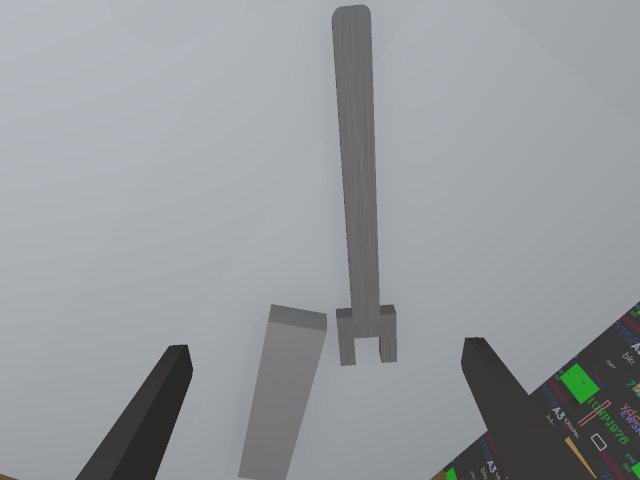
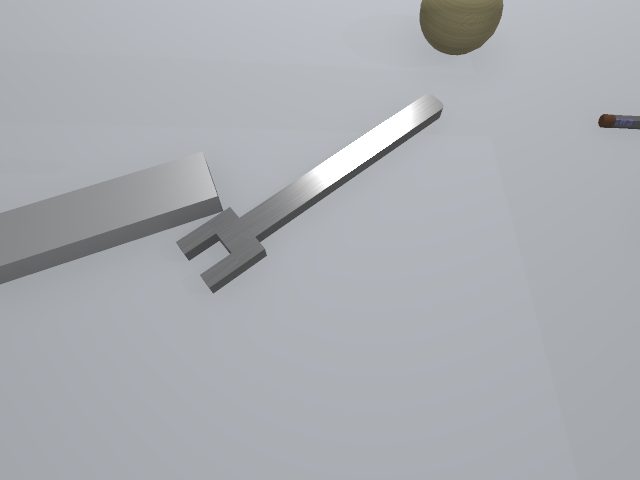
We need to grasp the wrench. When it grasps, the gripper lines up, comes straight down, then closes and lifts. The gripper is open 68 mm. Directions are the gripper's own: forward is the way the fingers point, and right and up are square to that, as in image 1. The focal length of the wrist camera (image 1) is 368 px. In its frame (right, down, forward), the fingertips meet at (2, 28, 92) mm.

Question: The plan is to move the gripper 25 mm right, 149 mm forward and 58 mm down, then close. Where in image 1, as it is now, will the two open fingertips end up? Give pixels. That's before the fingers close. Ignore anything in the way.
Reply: (310, 266) and (409, 263)

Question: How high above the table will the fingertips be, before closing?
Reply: 6 mm

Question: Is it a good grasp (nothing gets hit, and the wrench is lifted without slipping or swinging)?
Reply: Yes
